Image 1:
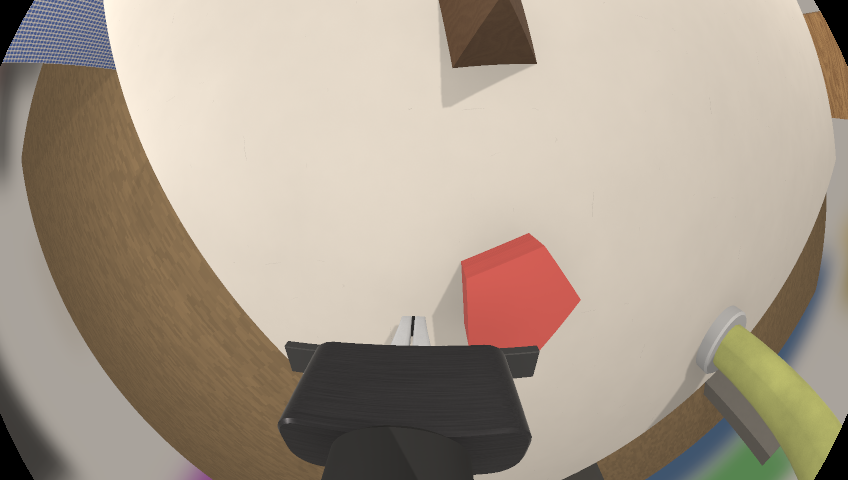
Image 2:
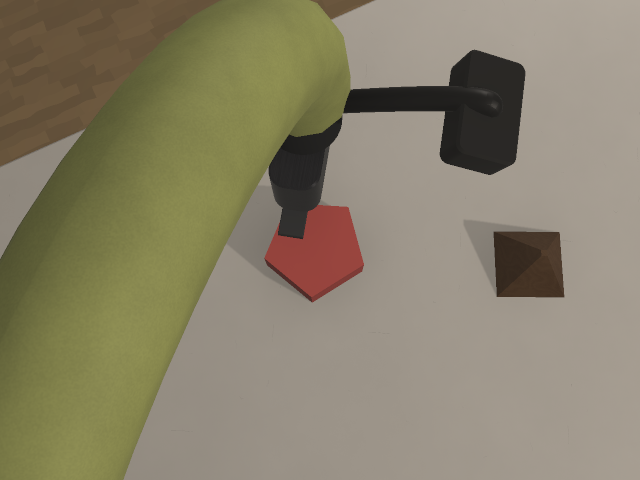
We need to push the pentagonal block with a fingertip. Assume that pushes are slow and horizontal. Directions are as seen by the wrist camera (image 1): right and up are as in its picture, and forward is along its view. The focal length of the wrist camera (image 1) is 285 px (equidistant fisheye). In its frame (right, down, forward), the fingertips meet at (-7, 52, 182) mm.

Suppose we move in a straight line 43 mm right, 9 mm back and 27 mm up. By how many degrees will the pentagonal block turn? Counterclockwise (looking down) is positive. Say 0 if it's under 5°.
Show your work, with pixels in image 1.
The push goes from (413, 319) to (482, 280).
In image 1, it goes mostly right.
The center of mass is at (515, 298). Projected to the push's height, it's at (513, 294).
The push's line passes above the center of mass.
Pushing right, above the center of mass, turns it clockwise.
Answer: -19
